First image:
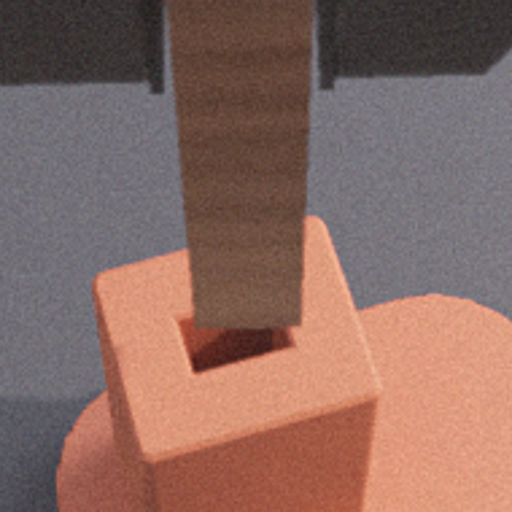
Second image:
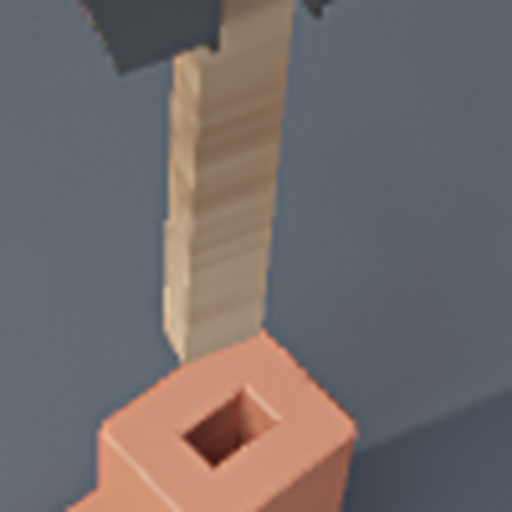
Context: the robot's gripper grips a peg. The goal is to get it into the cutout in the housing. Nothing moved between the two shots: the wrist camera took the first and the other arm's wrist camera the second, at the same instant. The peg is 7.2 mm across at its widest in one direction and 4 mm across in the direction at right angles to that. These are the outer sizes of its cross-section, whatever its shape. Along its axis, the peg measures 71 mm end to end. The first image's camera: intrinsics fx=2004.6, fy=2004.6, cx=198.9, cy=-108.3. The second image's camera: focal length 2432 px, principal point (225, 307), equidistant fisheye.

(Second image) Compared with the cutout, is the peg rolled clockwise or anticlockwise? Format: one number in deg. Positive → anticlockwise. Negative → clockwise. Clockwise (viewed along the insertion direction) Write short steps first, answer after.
Across its leading end, its midline runs from (173, 346) to (250, 317)
Matched to the cutout, that would run from (179, 354) to (243, 309)
So it's rolled about 15° clockwise
=> -15
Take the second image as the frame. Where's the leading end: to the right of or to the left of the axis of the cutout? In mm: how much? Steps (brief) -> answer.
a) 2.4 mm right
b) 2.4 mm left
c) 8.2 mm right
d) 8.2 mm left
Leading end at (212, 331), cutout at (229, 426)
Gap along the axis ≈ 12.5 mm
Pushed straight in, it lands at (205, 402)
Its miss has a component of 26.6 px to the left
Scale that way ≈ 11.3 px/mm
Offset = 26.6 / 11.3 = 2.4 mm
=> b
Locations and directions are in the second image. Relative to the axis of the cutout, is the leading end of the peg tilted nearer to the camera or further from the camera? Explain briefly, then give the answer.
If it were straight, the peg would be seen about 30° from end-on
It's seen about 33° from end-on
Its tail end leans 33 - 30 = 3° further from the camera, so its leading end points nearer to the camera
=> nearer
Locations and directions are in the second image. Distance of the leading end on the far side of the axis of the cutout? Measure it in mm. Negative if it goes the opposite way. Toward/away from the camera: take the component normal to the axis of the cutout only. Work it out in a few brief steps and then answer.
The second image: leading end at (212, 331), cutout at (229, 426)
The first image: leading end at (247, 299), cutout at (233, 332)
Let g be the gap along the axis, d the offset away from the second image's camera, and s the offset to the right in the second image
s ≈ -2.4 mm
In the second image it looks 7.7 mm out along the axis: 0.47 g + 0.88 d + 0.01 s = 7.7
In the first image it looks 2.1 mm out along the axis: 0.4 g - 0.79 d + 0.47 s = 2.1
Solving: g = 12.4 mm, d = 2.2 mm
=> 2.2
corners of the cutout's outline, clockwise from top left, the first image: (176, 319), (273, 292), (291, 345), (192, 373)
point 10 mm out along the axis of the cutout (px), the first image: (233, 273)
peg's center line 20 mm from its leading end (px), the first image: (244, 170)
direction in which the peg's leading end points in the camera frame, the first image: [0.03, 0.55, 0.84]
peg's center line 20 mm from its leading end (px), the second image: (221, 192)
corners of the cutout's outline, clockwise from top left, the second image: (181, 433), (245, 386), (277, 419), (214, 467)
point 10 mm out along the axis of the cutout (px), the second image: (236, 371)
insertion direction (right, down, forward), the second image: [-0.05, 0.51, 0.86]
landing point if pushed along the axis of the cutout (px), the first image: (247, 372)
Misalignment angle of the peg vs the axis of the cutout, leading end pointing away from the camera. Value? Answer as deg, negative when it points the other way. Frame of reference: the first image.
3
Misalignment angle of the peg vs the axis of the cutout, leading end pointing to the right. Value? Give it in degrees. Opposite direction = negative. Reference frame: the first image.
1
